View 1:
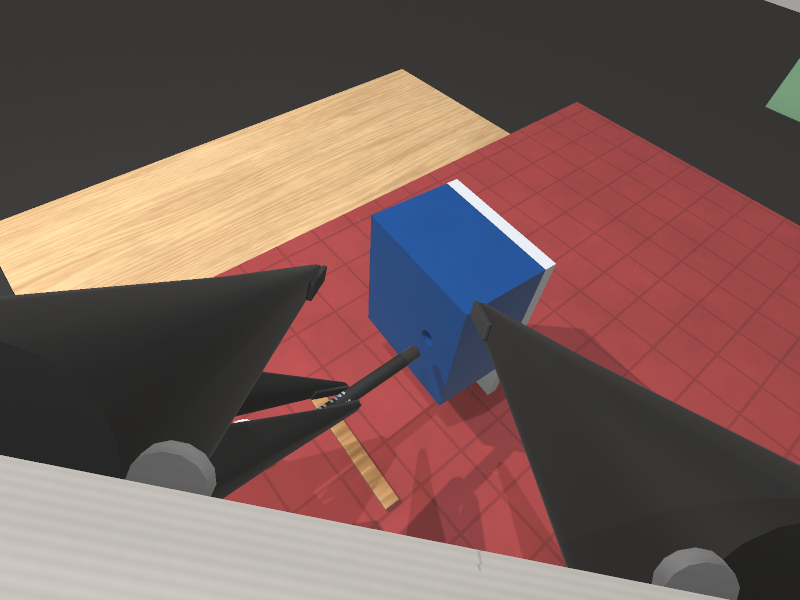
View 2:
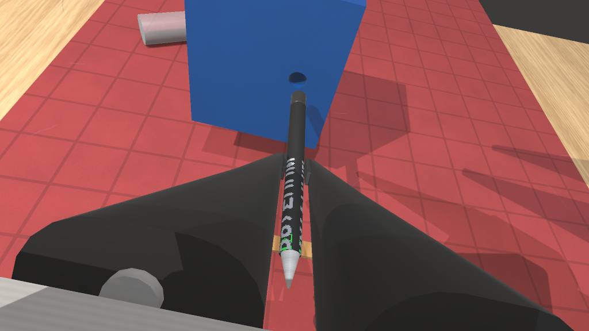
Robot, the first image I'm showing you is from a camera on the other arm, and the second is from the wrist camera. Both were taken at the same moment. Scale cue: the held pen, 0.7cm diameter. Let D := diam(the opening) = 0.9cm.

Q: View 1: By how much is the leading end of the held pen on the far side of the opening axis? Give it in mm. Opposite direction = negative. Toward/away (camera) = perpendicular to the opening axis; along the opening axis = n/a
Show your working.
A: View 1: leading end at (416, 350), opening at (427, 337)
View 2: leading end at (298, 95), opening at (297, 80)
Let g be the gap along the axis, d the offset away from view 1's camera, and s the offset downward in view 1
s ≈ 2.9 mm
In view 1 it looks 7.9 mm out along the axis: 0.91 g + 0.42 d = 7.9
In view 2 it looks 6.7 mm out along the axis: 0.6 g + 0.72 d + 0.35 s = 6.7
Solving: g = 8.2 mm, d = 1.1 mm
=> 1.1

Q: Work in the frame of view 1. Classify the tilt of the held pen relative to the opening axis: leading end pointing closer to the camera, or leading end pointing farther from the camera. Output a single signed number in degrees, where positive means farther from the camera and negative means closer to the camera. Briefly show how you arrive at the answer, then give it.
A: Leading end at (416, 350)
30 mm back along its center line: (369, 382)
If it were straight, that would be at (366, 379)
The difference has a component of 1.4 px closer to the camera
At about 0.58 px/mm, that's 1.4 / 0.58 = 2.4 mm
Its rear end leans asin(2.4 / 30) = 5° that way, so its leading end points farther from the camera
=> 5

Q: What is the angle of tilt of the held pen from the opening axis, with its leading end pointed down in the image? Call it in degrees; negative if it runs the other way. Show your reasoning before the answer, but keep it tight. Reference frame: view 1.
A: Leading end at (416, 350)
30 mm back along its center line: (369, 382)
If it were straight, that would be at (366, 379)
The difference has a component of 3.9 px down in the image
At about 2.12 px/mm, that's 3.9 / 2.12 = 1.8 mm
Its rear end leans asin(1.8 / 30) = 3° that way, so its leading end points up in the image
=> -3

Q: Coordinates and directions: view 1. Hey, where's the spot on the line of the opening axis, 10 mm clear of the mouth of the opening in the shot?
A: (411, 346)

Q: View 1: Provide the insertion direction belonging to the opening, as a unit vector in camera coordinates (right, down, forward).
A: [0.81, -0.42, 0.40]

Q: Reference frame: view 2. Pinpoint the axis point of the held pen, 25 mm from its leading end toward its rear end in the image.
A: (296, 131)

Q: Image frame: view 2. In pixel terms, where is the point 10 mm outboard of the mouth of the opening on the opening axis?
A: (294, 93)

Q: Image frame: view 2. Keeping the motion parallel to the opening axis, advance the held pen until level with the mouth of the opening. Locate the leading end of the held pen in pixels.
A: (300, 85)

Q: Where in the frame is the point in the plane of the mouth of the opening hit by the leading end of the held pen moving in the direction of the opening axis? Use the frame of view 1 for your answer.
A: (429, 343)
